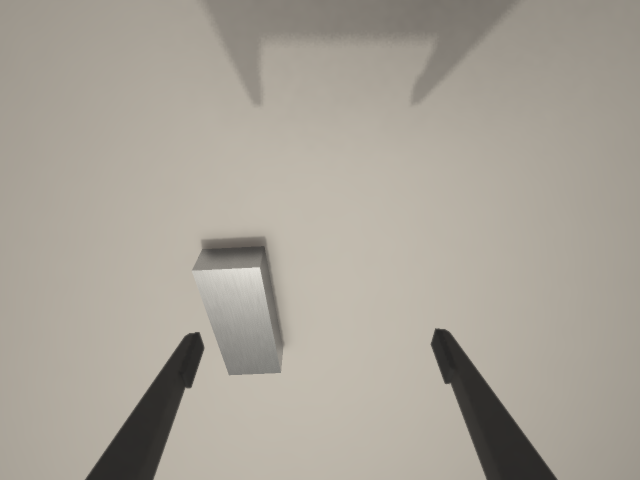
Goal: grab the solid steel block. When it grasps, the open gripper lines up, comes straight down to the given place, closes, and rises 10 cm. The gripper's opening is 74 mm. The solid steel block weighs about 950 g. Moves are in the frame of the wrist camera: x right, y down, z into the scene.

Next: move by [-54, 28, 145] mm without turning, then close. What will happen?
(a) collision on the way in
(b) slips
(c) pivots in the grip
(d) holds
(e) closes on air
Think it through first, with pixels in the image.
Open fingertips: [200, 318] and [296, 316]
Their height above the table: 14 mm
Way in: clear.
The fingers overlap it by 10 mm from their tips.
Width at the pads: 44 mm
Once gripped, the pads press on it head-on.
Weight: about 950 g
Center of mass: [245, 316], 1 mm horizontally from the middle of where it's gripped
The pads can hold that.
Answer: d
